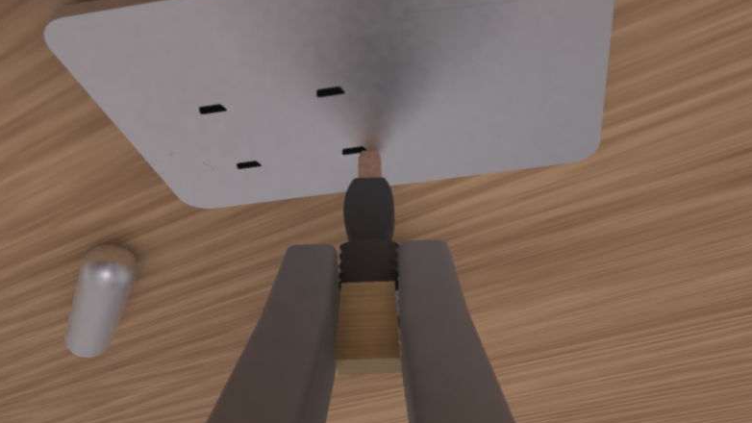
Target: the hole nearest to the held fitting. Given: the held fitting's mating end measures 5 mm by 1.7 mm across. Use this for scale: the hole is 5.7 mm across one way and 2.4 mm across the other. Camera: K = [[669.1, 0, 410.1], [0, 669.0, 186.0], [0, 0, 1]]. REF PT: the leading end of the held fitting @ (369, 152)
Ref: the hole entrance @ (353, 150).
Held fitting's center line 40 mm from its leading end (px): (369, 323)
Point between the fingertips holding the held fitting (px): (369, 277)
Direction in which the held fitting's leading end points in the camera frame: [-0.03, -0.82, 0.58]
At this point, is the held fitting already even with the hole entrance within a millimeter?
Yes
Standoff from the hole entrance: 0 mm
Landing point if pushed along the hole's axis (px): (369, 152)
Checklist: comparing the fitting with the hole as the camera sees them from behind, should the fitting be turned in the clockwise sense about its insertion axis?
No
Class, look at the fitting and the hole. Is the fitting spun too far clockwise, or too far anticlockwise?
clockwise
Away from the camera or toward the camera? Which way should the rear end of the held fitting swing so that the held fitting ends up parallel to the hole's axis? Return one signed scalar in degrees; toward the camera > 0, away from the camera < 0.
-1.5
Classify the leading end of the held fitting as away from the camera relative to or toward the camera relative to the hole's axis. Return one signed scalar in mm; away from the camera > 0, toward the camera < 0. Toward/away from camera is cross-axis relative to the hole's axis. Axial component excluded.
1
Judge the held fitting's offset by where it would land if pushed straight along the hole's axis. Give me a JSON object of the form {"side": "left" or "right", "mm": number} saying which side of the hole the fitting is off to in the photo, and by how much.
{"side": "right", "mm": 3}
